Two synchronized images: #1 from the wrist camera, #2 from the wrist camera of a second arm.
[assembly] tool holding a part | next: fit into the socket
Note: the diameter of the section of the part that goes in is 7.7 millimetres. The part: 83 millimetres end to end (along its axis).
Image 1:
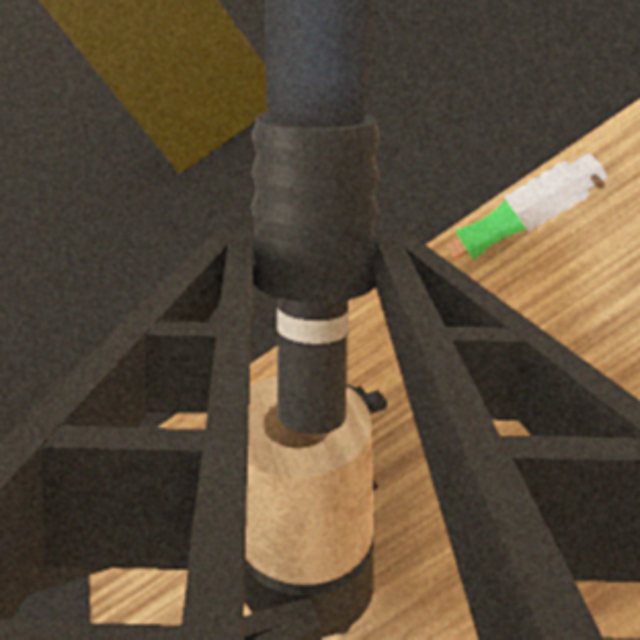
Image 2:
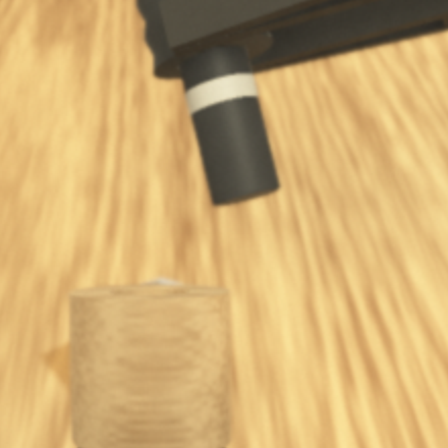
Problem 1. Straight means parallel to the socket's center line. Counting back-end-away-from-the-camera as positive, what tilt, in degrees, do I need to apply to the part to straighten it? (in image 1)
-14.2 degrees
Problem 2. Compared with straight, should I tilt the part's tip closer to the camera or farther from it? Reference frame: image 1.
Farther from the camera.
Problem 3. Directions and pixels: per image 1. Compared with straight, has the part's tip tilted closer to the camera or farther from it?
Closer to the camera.
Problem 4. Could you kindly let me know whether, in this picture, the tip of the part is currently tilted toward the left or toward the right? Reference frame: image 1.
The tip is tilted toward the left.
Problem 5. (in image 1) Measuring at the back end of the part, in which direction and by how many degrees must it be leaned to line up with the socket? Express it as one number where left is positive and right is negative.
+3.7°
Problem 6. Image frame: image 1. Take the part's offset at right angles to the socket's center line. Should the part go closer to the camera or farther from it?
Farther
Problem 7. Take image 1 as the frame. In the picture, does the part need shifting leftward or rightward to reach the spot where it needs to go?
It needs shifting leftward.
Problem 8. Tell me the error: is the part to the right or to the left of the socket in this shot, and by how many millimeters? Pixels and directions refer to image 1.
To the right, 1.6 millimeters
